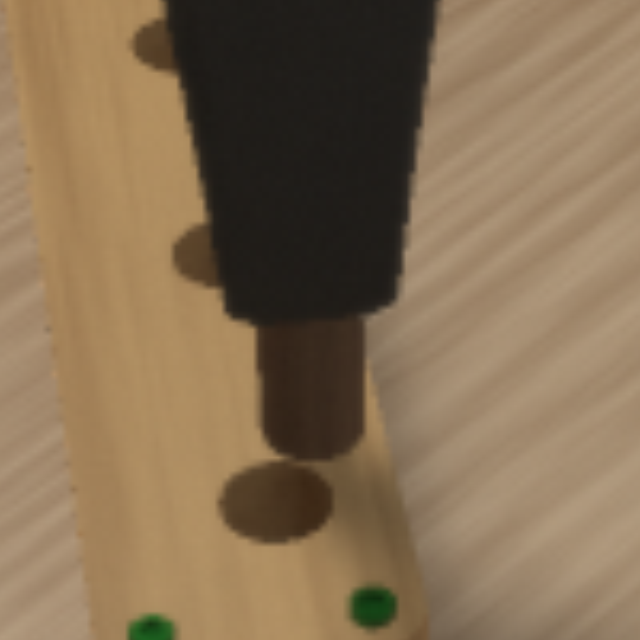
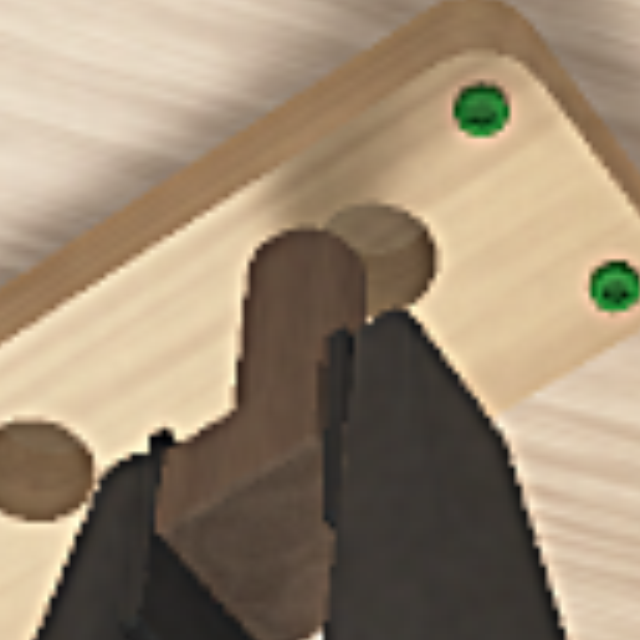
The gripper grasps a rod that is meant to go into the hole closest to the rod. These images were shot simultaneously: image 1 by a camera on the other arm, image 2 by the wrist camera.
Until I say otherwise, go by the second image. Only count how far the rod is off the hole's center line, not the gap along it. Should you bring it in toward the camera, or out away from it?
Out away from it
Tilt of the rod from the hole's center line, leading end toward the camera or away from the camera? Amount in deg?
0 degrees
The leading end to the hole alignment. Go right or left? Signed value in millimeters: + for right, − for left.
5.8
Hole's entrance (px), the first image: [276, 501]
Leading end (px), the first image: [312, 425]
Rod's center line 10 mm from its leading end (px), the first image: [310, 350]
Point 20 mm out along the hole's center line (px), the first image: [268, 352]
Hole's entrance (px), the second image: [373, 260]
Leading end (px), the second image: [306, 280]
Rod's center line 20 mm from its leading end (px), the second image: [299, 407]
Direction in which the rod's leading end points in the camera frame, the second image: [0.00, -0.42, 0.91]
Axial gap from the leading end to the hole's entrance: 6.0 mm
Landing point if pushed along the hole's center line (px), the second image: [307, 247]
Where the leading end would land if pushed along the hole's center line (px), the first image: [314, 468]
